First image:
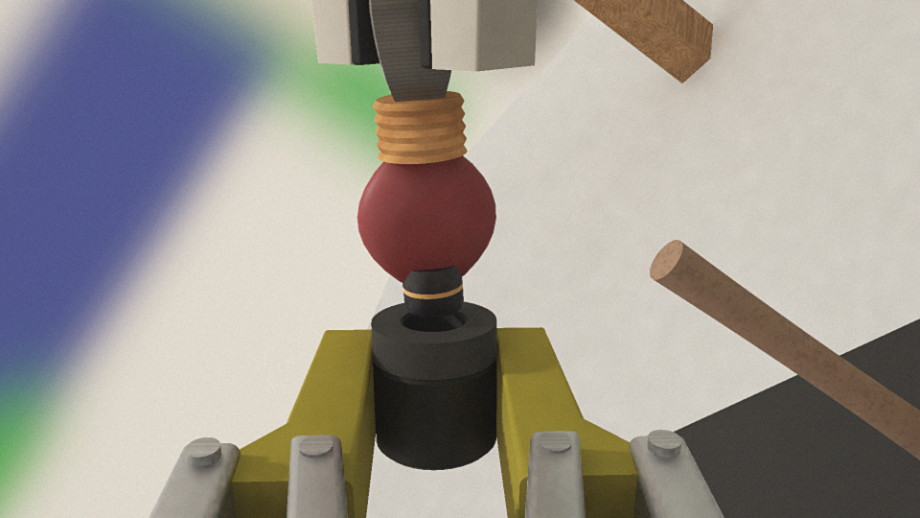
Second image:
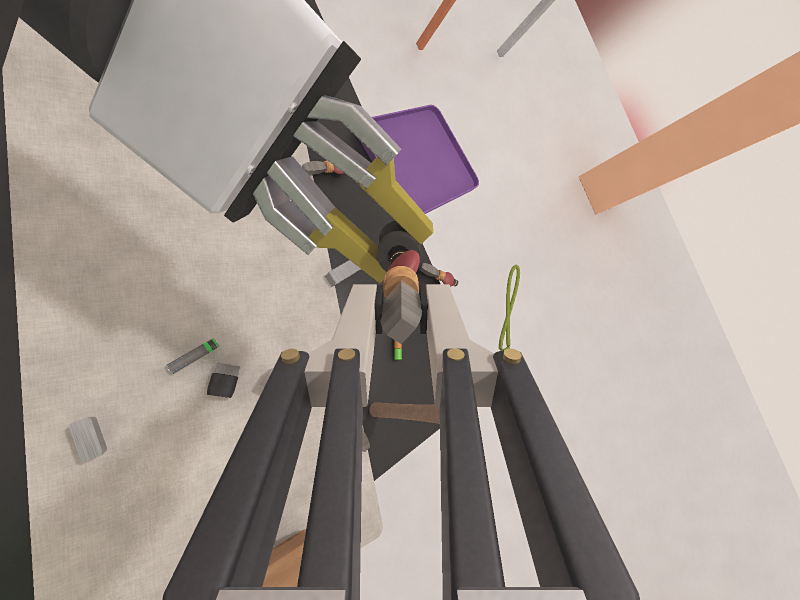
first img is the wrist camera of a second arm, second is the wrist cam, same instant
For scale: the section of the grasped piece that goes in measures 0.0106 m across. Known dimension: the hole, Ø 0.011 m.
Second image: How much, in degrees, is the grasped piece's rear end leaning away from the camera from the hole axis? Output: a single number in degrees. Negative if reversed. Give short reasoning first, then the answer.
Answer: If it were straight, the grasped piece would be seen about 25° from end-on
It's seen about 20° from end-on
Its rear end leans 25 - 20 = 5° toward the camera, so its tip points away from the camera
Final answer: -5

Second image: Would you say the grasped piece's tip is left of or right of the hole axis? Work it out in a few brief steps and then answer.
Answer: Tip at x=400, y=259, hole at x=398, y=256
Gap along the axis ≈ 2.0 mm
Pushed straight in, it lands at x=400, y=258
Its miss has a component of 2.0 px right
Scale that way ≈ 1.94 px/mm
Offset = 2.0 / 1.94 = 1.0 mm
Final answer: Right

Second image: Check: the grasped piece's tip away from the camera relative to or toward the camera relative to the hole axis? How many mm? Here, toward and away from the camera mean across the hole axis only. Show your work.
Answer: The second image: tip at x=400, y=259, hole at x=398, y=256
The first image: tip at x=434, y=306, hole at x=434, y=319
Let g be the gap along the axis, d the offset away from the second image's camera, and s the offset to the right in the second image
s ≈ 1.0 mm
In the second image it looks 1.9 mm out along the axis: 0.41 g + 0.91 d - 0.01 s = 1.9
In the first image it looks 2.4 mm out along the axis: 0.94 g + 0.24 d + 0.25 s = 2.4
Solving: g = 2.0 mm, d = 1.2 mm
Final answer: Away, 1.2 mm
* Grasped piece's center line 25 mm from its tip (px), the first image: x=423, y=169
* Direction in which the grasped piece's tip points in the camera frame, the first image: [0.06, 0.94, 0.34]
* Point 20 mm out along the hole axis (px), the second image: x=399, y=274
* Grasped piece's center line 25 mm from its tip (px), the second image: x=401, y=279
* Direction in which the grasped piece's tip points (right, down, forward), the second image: [0.00, -0.46, 0.89]
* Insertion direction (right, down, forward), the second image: [-0.01, -0.53, 0.85]
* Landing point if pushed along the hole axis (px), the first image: x=434, y=316
